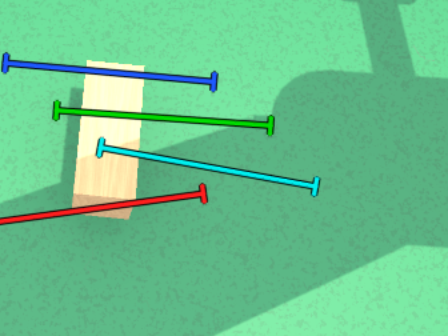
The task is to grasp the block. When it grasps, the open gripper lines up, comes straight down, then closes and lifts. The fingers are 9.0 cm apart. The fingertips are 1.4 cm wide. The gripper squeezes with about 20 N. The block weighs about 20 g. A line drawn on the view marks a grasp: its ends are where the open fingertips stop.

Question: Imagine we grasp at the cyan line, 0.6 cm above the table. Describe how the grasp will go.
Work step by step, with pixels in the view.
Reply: Open fingertips: (100, 147) and (315, 186)
Way in: a finger hits the block at (99, 144).
Answer: A finger hits the block on the way in.
